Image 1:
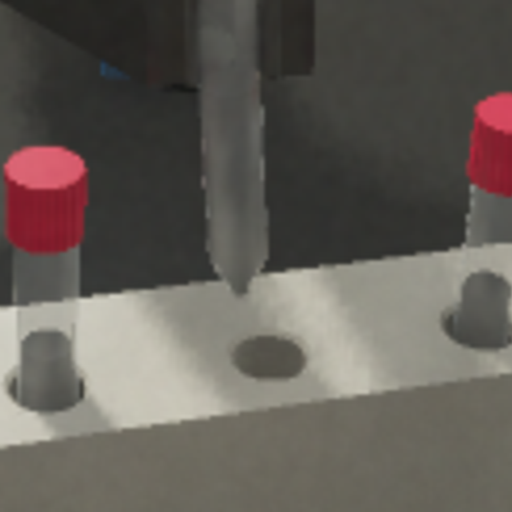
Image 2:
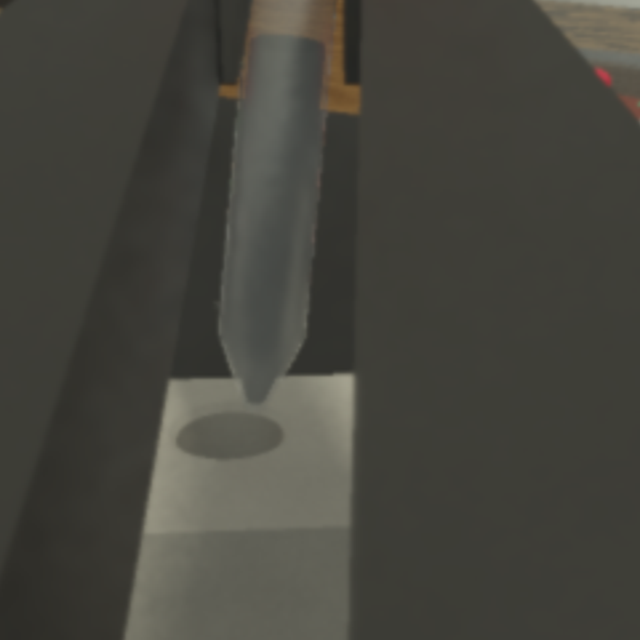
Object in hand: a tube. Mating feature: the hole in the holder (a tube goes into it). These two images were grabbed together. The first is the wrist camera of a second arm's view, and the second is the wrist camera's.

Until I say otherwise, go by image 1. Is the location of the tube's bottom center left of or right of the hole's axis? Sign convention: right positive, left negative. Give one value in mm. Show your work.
Bottom at x=240, y=296, hole at x=269, y=354
Gap along the axis ≈ 6.5 mm
Pushed straight in, it lands at x=238, y=327
Its miss has a component of 33.0 px left
Scale that way ≈ 5.97 px/mm
Offset = 33.0 / 5.97 = 5.5 mm
Answer: -5.5
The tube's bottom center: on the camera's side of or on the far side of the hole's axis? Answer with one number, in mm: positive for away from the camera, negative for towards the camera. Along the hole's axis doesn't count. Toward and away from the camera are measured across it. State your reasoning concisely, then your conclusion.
Image 1: bottom at x=240, y=296, hole at x=269, y=354
Image 2: bottom at x=255, y=407, hole at x=230, y=429
Let g be the gap along the axis, d the offset away from image 1's camera, and s the offset to the right in image 1
s ≈ -5.5 mm
In image 1 it looks 9.2 mm out along the axis: 0.79 g + 0.61 d + 0.01 s = 9.2
In image 2 it looks 2.2 mm out along the axis: 0.9 g - 0.42 d + 0.16 s = 2.2
Solving: g = 6.5 mm, d = 6.7 mm
Answer: 6.7
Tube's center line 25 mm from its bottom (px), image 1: x=233, y=171
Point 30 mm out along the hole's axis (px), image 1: x=281, y=203
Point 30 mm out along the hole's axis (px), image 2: x=226, y=179
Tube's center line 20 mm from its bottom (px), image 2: x=270, y=233
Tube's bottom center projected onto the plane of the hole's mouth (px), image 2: x=255, y=462
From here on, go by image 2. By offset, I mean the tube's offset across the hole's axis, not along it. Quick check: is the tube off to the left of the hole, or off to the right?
It's off to the right.
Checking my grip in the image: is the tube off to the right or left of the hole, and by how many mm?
Right, 2.8 mm
